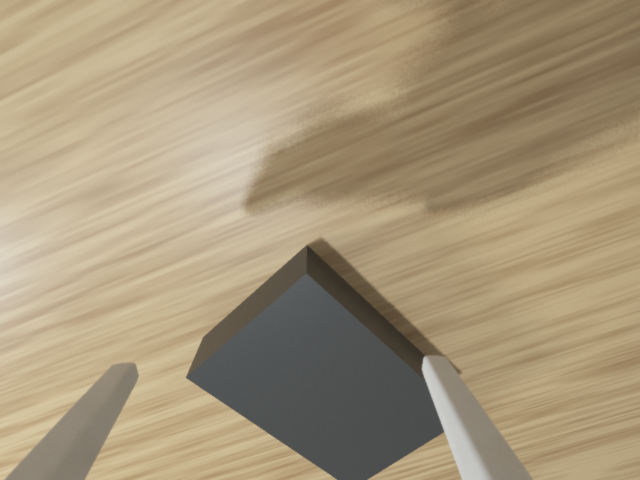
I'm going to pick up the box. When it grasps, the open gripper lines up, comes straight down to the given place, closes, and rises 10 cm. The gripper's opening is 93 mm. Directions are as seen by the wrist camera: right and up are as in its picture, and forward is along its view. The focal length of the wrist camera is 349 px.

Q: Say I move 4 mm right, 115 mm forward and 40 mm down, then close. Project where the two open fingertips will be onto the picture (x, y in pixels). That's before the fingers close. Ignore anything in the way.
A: (235, 365) and (377, 362)

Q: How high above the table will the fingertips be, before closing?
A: 23 mm

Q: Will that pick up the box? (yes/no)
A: no

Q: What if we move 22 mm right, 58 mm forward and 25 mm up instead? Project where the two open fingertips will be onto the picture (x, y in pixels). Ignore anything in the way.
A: (244, 274) and (433, 270)

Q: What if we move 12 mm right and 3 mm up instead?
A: (175, 360) and (460, 354)
